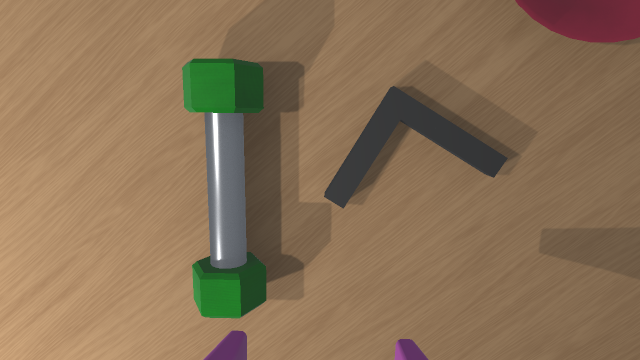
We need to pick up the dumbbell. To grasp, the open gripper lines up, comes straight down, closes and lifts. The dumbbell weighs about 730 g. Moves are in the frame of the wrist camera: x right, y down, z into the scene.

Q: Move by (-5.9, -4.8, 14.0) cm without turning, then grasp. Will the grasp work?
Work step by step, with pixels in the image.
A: Open fingertips: (198, 186) and (264, 189)
Their height above the table: 1.8 cm
Way in: clear.
The fingers overlap it by 1.6 cm from their tips.
Width at the pads: 2.3 cm
Once gripped, the pads press on it head-on.
Weight: about 730 g
Center of mass: (226, 189), 0.1 cm horizontally from the middle of where it's gripped
The pads can hold that.
Answer: Yes

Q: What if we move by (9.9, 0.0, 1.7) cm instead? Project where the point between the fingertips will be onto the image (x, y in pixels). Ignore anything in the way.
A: (605, 331)
